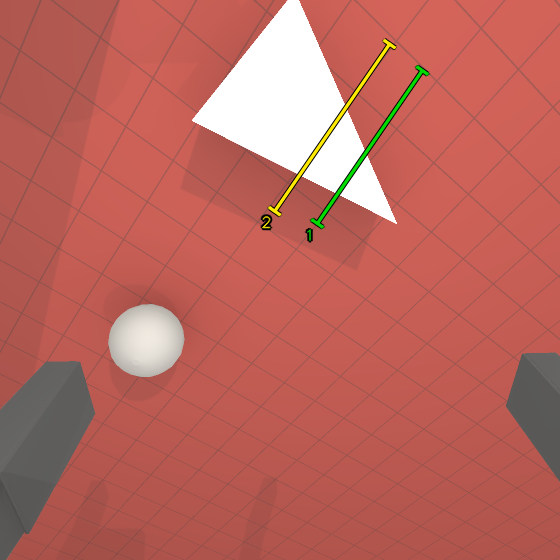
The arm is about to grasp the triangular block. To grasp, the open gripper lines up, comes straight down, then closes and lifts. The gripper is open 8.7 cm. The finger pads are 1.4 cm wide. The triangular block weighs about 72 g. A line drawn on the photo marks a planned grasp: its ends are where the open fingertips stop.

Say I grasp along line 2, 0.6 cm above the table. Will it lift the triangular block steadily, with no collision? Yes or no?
Yes

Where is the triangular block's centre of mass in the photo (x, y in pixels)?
(297, 118)
